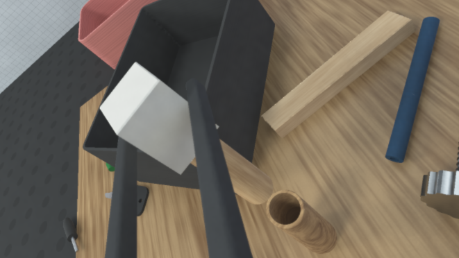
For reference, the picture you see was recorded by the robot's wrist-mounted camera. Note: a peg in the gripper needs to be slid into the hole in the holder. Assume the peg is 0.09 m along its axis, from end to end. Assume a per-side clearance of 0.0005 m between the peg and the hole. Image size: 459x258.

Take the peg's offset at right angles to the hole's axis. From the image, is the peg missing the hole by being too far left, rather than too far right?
Yes

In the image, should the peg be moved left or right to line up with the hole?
Right

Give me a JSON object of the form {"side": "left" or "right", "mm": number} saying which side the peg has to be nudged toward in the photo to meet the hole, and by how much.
{"side": "right", "mm": 1}

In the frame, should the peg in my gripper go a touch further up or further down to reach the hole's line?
down

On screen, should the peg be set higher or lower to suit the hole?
lower

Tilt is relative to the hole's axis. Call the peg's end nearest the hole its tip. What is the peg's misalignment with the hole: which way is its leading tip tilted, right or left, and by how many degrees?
Right, 4 degrees

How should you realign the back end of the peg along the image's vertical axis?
Tilt it down

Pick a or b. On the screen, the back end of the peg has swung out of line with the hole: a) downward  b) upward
b

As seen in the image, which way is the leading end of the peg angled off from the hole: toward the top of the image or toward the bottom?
bottom
